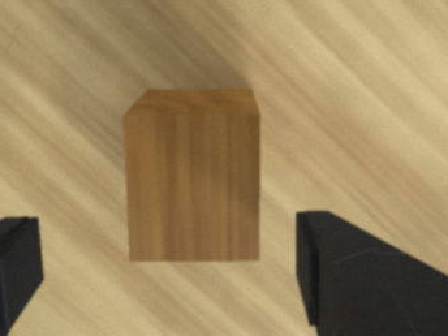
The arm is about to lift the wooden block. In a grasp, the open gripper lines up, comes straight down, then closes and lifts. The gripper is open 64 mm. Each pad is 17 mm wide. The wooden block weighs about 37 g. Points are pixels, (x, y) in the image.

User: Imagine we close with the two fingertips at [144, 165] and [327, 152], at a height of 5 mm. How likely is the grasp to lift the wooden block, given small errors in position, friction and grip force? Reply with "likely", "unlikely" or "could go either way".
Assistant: could go either way
